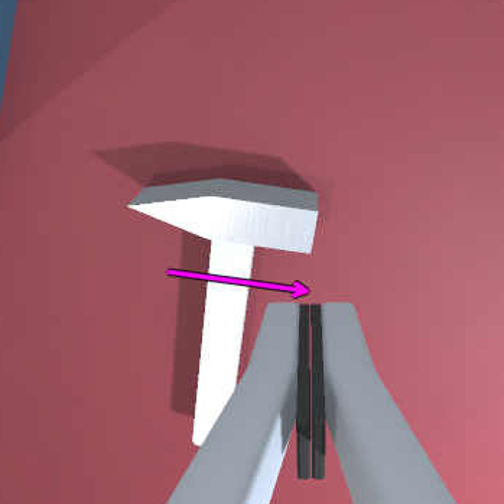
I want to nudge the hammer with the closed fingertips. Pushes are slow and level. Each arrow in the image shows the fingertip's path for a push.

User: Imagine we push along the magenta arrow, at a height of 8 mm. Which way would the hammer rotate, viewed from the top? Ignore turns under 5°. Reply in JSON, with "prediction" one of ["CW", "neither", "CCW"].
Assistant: {"prediction": "CCW"}
